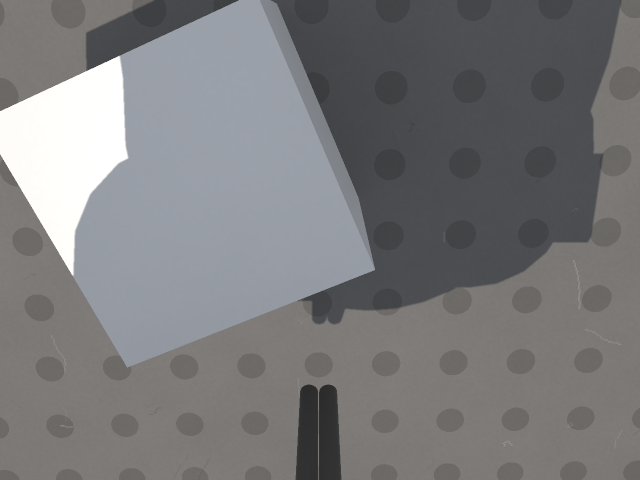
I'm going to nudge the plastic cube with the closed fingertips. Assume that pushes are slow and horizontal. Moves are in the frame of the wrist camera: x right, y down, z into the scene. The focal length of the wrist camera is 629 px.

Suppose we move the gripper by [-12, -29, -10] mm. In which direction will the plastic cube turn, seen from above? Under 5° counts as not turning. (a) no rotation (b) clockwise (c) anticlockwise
a
